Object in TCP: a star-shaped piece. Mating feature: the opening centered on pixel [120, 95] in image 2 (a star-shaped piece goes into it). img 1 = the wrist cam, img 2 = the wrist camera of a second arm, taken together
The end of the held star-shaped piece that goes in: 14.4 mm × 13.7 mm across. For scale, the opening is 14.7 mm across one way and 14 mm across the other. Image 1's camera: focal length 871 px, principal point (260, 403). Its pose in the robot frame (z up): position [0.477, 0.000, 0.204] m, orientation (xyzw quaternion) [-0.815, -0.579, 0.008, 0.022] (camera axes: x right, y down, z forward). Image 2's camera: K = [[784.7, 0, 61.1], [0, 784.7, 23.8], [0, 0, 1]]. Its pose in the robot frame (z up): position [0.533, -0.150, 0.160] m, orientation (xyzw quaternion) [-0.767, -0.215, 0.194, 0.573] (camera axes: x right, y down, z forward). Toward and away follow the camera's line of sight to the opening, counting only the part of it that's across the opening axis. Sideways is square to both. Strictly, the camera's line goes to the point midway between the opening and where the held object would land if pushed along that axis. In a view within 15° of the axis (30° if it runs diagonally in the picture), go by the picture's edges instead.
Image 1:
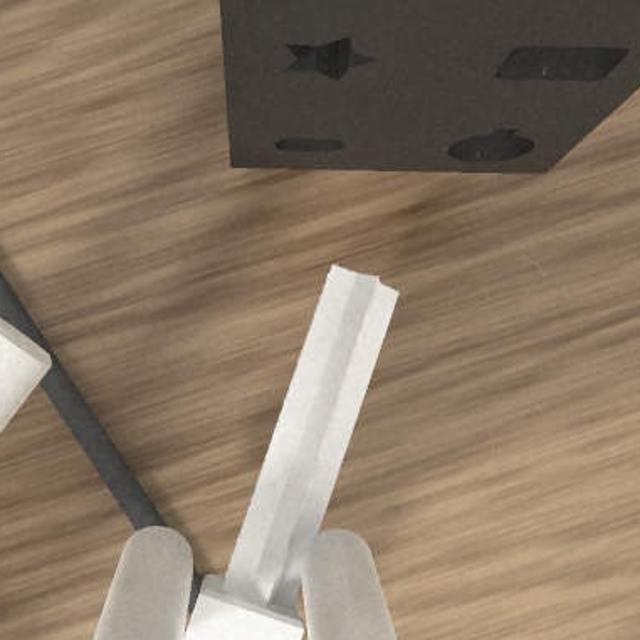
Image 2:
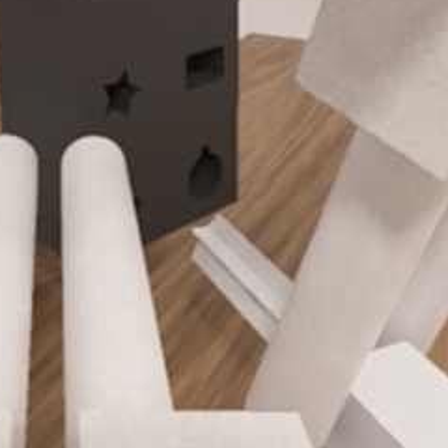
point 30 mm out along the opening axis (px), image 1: (324, 265)
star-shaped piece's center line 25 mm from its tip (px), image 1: (318, 404)
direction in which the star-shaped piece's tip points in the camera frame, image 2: [-0.31, -0.25, 0.92]
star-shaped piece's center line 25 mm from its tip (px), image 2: (260, 288)
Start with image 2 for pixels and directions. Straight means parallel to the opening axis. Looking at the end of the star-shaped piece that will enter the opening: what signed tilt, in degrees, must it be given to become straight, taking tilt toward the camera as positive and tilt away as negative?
15°
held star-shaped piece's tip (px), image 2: (210, 238)
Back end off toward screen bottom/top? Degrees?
Toward screen bottom, 11°
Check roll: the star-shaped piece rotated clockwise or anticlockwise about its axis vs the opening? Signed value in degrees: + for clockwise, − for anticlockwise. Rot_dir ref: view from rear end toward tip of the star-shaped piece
0
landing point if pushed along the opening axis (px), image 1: (362, 149)
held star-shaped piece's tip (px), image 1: (361, 278)
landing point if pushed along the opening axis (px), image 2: (150, 205)
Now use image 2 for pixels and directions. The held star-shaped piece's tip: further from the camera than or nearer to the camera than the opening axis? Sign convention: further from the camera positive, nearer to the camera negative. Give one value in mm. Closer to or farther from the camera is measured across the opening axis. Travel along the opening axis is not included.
30.4
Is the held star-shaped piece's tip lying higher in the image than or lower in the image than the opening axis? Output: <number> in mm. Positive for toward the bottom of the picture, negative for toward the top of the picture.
25.1
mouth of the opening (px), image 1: (327, 59)
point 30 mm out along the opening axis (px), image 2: (198, 126)
